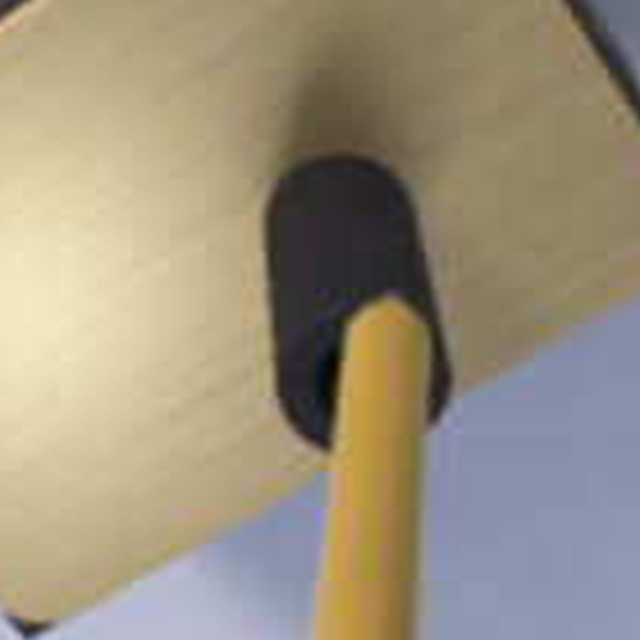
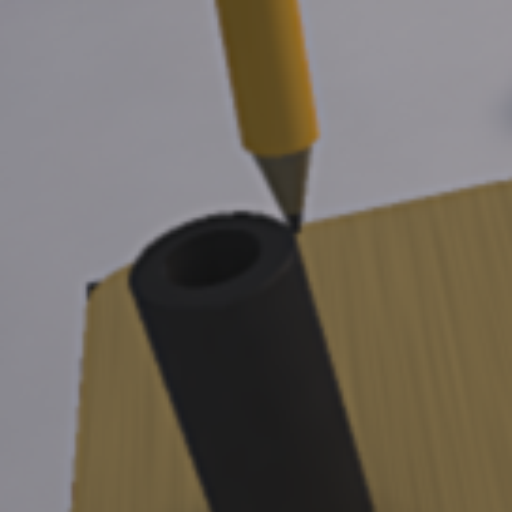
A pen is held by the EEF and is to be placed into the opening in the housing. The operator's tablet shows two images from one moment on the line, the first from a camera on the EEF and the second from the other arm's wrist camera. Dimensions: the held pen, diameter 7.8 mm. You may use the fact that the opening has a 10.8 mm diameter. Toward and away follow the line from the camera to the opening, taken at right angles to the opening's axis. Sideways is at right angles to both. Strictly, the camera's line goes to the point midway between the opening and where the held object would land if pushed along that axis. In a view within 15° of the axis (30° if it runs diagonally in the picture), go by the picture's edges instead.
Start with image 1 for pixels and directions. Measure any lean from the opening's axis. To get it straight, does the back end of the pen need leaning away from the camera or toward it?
Away from the camera

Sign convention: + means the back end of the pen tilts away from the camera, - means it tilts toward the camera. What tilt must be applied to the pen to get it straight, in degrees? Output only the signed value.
+3

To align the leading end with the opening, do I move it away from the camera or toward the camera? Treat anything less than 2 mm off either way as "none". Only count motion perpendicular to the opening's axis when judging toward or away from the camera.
away

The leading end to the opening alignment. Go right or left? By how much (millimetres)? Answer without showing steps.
4 mm left

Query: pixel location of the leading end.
(391, 293)

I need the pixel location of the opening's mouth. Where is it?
(364, 384)

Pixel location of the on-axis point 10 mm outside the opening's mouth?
(371, 431)

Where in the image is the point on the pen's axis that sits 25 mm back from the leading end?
(382, 409)

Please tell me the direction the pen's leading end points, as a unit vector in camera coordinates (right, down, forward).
[0.09, -0.59, 0.80]

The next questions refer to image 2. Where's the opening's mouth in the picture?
(212, 257)

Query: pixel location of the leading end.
(296, 232)

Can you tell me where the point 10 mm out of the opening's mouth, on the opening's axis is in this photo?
(187, 181)

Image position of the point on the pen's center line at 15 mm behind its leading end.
(273, 101)

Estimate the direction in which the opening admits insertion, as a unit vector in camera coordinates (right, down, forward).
[0.10, 0.81, 0.57]

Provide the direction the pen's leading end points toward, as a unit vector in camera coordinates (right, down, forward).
[0.03, 0.87, 0.50]

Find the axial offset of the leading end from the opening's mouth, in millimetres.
7

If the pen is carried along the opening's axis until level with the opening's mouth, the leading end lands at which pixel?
(311, 283)

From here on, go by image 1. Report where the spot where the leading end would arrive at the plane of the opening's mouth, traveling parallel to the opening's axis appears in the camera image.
(386, 264)
